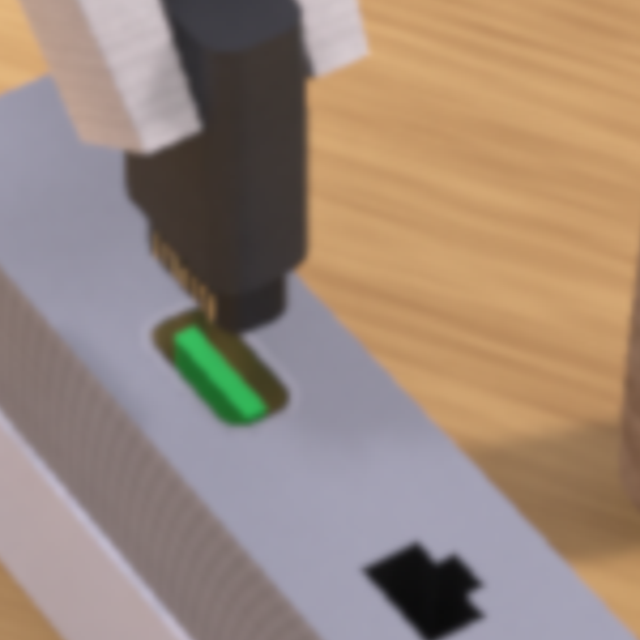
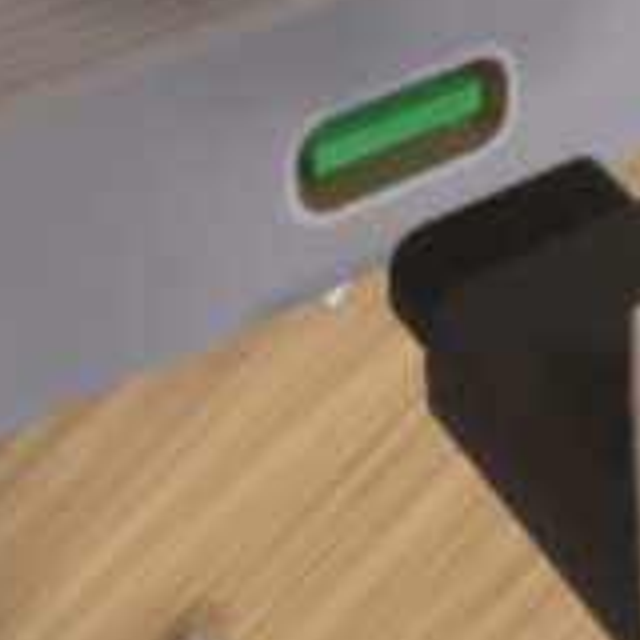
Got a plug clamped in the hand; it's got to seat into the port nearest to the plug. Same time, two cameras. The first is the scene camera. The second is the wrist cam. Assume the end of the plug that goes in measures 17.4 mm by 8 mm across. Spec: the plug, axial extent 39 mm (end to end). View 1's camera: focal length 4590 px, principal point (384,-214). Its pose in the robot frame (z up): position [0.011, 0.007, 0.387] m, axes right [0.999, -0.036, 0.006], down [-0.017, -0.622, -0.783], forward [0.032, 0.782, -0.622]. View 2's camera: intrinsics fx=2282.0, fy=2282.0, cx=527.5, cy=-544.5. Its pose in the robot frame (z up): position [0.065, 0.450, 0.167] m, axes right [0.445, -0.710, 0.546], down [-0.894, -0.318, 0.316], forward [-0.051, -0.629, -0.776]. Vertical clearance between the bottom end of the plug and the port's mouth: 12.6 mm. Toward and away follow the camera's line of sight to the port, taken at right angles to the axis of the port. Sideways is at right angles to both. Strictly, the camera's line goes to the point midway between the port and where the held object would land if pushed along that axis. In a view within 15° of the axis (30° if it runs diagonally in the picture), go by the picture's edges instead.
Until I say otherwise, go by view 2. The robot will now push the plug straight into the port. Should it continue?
Yes. It's lined up and straight, so slide it straight in.
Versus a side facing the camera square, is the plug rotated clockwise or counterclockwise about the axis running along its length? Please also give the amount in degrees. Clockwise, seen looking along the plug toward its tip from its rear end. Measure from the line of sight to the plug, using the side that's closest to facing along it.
31° clockwise
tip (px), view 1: (217,277)
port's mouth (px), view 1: (220,366)
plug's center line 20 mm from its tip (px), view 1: (214,129)
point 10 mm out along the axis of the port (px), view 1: (218,296)
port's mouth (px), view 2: (404,134)
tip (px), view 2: (496,235)
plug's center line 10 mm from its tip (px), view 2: (578,324)
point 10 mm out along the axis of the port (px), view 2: (477,212)
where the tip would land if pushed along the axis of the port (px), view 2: (403,134)
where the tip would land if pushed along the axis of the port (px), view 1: (219,365)
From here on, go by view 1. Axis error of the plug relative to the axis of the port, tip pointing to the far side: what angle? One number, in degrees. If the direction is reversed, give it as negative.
0
